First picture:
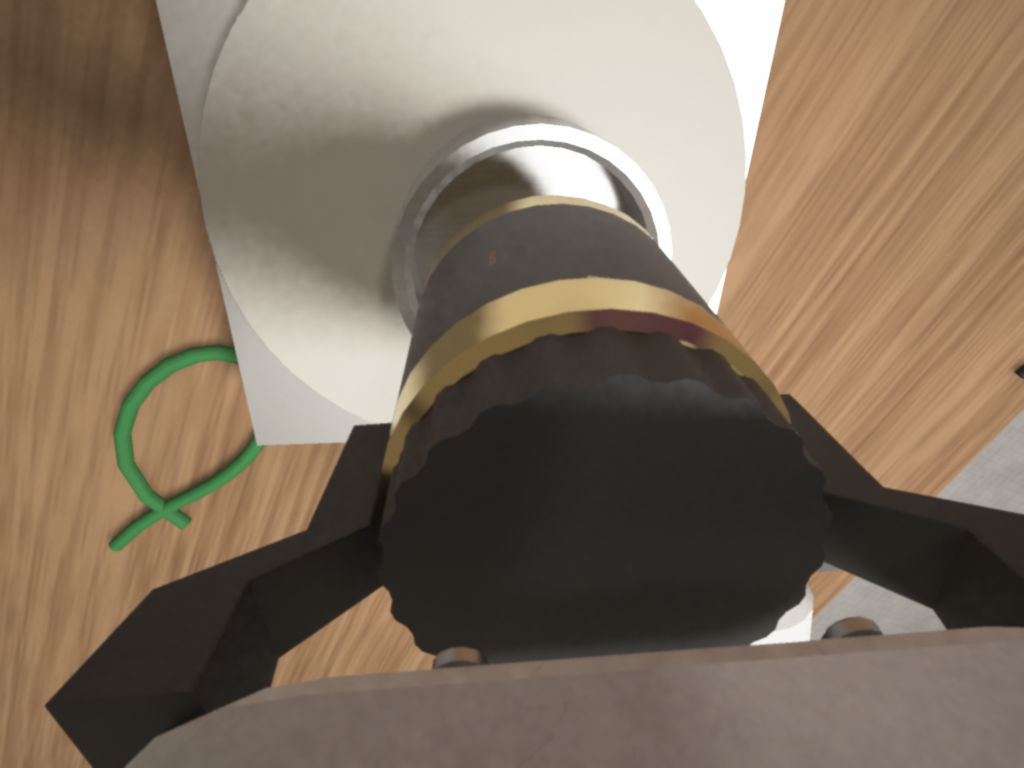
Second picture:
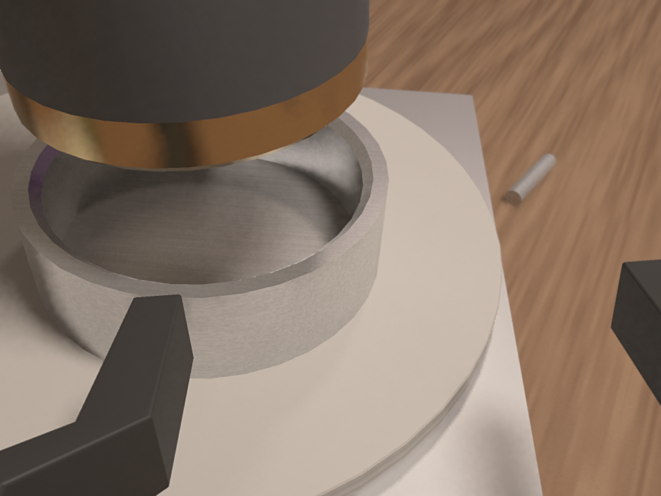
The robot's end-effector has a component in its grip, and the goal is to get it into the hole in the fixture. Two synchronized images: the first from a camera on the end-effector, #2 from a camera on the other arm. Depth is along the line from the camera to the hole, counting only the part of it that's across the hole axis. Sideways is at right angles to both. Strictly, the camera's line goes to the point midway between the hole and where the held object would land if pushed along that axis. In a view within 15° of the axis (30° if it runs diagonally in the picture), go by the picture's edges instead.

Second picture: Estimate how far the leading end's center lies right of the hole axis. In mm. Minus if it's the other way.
-0.4

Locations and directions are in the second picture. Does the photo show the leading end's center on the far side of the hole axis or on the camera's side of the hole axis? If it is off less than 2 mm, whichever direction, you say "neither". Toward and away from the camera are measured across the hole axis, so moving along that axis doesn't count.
Camera's side
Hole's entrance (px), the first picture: (534, 276)
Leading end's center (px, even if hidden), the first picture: (548, 324)
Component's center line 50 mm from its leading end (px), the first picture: (576, 446)
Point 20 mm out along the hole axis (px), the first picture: (545, 304)
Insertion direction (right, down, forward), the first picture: [-0.10, -0.50, 0.86]
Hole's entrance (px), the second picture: (205, 166)
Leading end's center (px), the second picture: (195, 77)
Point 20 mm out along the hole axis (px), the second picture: (198, 80)
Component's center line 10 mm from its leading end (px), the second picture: (187, 25)
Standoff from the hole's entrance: 22.8 mm
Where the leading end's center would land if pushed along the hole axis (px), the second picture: (204, 177)
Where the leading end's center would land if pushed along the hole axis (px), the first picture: (535, 290)
